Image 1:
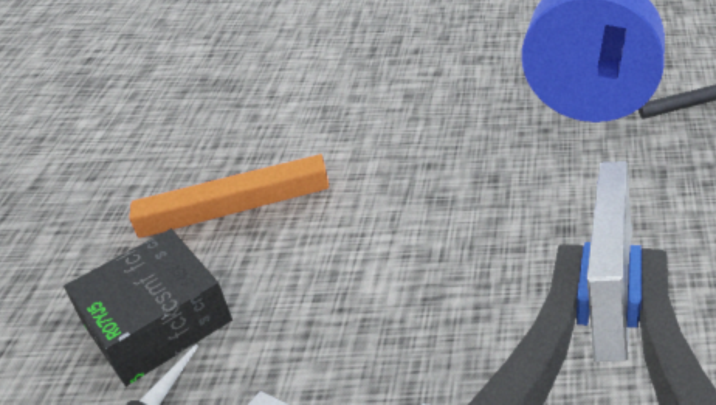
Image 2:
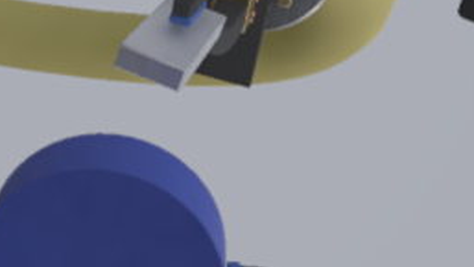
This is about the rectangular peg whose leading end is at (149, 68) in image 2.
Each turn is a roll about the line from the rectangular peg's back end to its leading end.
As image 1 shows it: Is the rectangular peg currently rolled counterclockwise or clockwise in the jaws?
counterclockwise
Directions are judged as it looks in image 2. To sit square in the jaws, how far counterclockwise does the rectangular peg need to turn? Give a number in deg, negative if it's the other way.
+7
